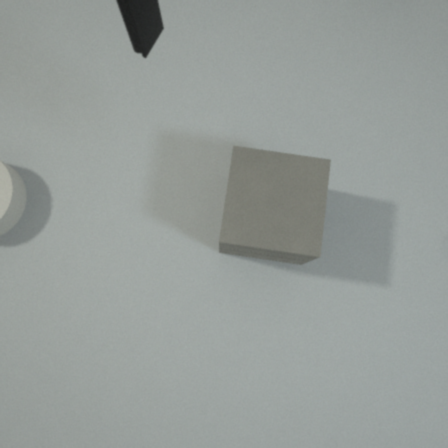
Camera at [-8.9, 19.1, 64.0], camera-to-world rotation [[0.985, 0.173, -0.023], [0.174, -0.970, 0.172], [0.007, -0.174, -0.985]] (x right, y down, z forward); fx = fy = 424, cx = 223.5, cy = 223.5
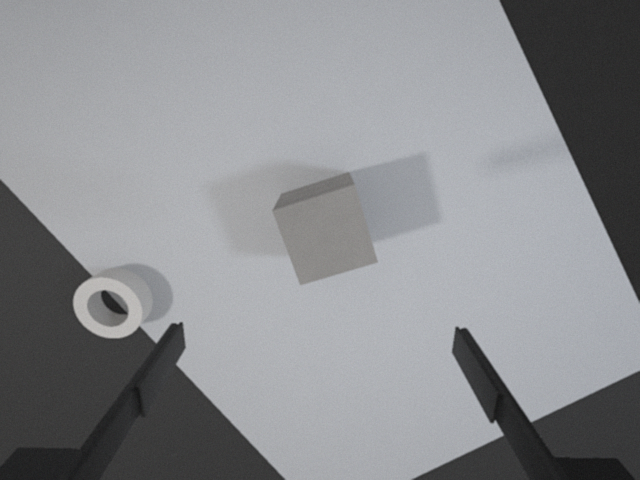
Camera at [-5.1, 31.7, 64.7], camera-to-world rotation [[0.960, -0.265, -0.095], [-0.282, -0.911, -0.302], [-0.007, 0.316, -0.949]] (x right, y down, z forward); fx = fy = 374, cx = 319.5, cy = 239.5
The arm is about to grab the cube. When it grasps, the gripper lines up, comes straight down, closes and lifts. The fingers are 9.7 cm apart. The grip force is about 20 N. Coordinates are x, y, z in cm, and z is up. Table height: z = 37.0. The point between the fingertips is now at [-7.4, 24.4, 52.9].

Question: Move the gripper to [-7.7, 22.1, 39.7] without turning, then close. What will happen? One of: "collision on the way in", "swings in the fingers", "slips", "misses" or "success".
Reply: slips
